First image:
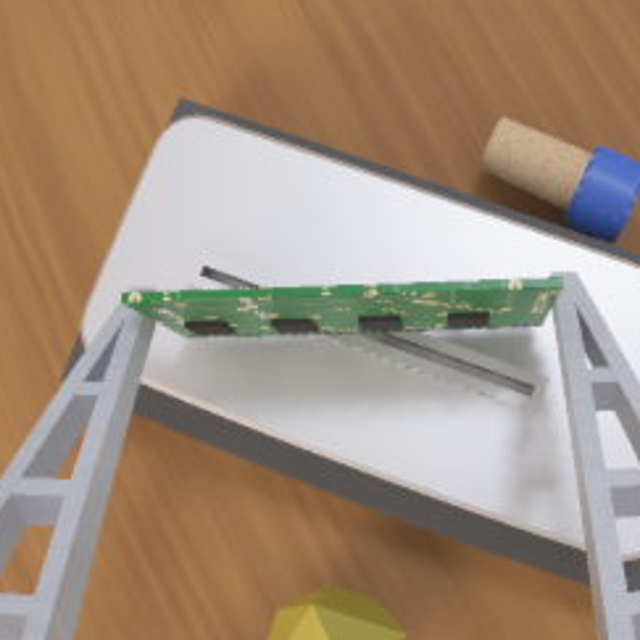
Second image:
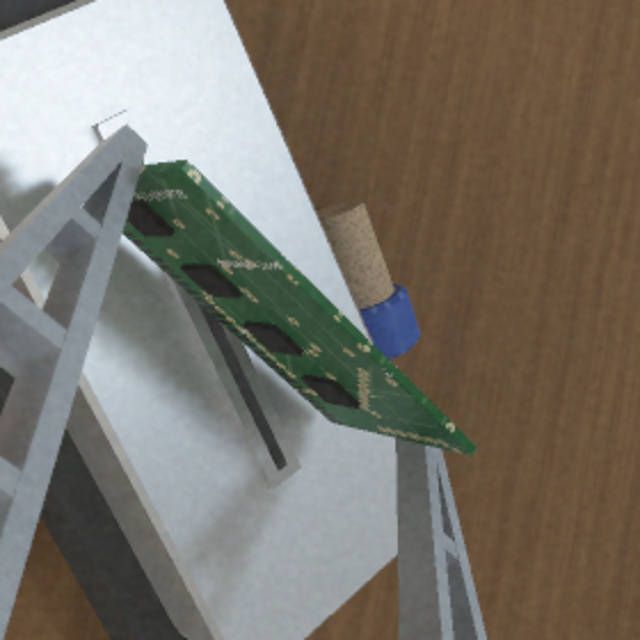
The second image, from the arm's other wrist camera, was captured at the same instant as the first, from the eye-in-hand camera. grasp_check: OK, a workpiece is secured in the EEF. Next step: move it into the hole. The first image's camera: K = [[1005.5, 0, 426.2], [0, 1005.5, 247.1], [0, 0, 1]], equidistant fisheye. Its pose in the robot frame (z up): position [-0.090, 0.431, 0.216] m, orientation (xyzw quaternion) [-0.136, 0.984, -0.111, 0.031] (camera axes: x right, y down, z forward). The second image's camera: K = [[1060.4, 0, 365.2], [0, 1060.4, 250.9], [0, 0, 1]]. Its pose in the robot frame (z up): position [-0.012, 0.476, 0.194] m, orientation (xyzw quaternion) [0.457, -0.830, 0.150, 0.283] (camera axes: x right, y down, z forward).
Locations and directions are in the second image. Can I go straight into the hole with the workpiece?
Not yet. Twist the workpiece 22° clockwise, as seen from its rear end. Then push it straight in.
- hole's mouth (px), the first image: (362, 330)
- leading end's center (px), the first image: (361, 329)
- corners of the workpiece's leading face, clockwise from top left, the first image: (192, 329), (535, 318), (535, 327), (192, 338)
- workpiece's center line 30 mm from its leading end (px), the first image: (341, 298)
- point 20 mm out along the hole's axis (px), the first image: (351, 311)
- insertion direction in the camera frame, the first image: [0.03, 0.23, 0.97]
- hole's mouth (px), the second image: (206, 308)
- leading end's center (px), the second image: (211, 308)
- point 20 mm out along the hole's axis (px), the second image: (272, 315)
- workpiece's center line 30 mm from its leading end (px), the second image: (318, 320)
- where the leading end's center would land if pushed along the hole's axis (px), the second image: (205, 308)
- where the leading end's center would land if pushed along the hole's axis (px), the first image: (362, 330)
